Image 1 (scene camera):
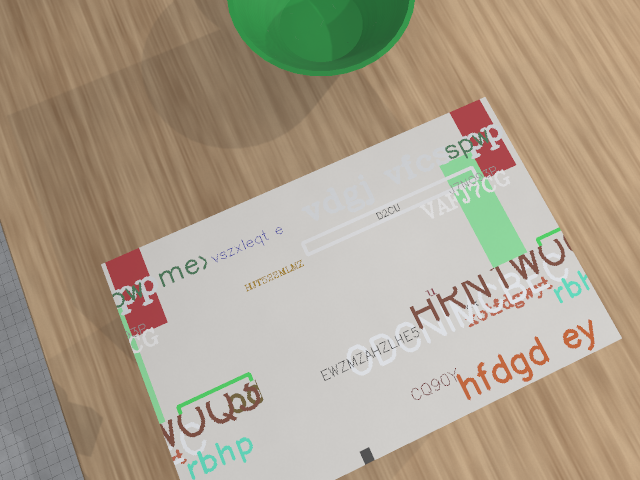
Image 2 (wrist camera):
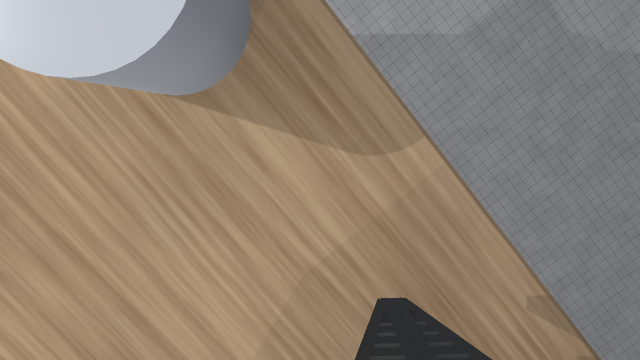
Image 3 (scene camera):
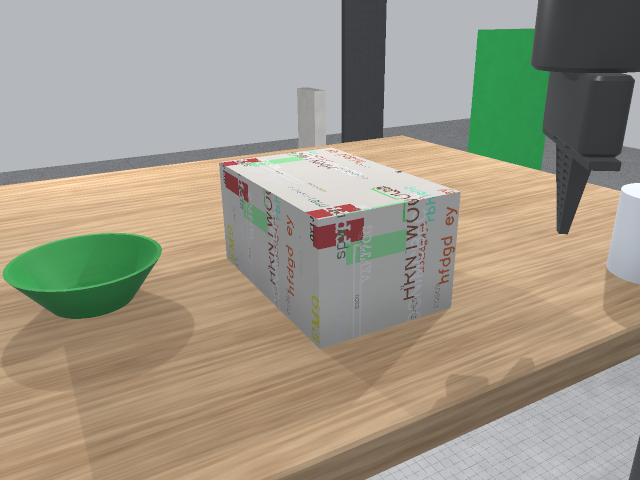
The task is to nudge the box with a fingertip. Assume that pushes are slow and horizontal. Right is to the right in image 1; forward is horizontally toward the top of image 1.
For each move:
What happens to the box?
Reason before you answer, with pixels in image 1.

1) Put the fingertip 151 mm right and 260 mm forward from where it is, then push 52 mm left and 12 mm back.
Center of mass: (350, 305)
Path: (509, 129) to (411, 151)
Looking along the push, its line passes 69 mm right of the center of mass.
Pushing on the right turns it counterclockwise.
Answer: It slides, and turns counterclockwise by about 15° (seen from above).
